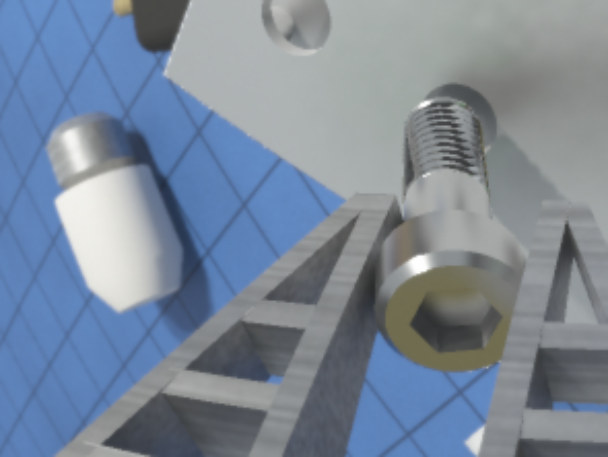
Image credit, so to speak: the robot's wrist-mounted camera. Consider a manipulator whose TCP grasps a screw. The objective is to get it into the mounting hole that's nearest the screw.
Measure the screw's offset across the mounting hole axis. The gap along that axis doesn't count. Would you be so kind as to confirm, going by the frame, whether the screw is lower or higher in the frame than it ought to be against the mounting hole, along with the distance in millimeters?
Higher, 0.6 mm
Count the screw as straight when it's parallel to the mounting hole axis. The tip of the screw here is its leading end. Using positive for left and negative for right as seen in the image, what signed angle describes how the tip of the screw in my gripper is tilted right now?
19°
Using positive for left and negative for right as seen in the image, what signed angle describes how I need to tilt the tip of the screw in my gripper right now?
-19°
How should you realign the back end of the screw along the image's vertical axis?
Tilt it up
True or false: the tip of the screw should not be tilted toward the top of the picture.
True
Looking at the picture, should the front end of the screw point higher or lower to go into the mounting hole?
lower
